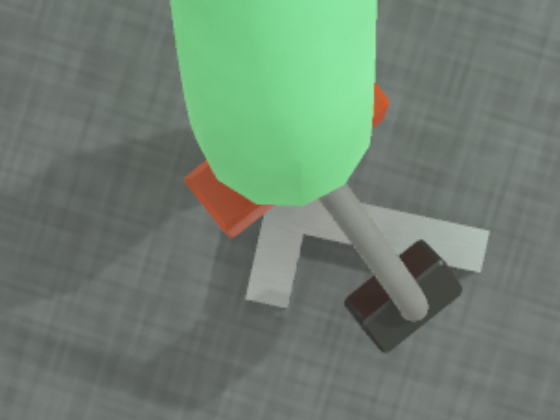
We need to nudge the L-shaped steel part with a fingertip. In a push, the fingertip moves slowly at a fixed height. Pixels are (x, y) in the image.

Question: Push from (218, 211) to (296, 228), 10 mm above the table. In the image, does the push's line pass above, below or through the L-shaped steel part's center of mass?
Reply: Through it

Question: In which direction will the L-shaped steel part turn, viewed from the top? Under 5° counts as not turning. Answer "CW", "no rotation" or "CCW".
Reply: no rotation
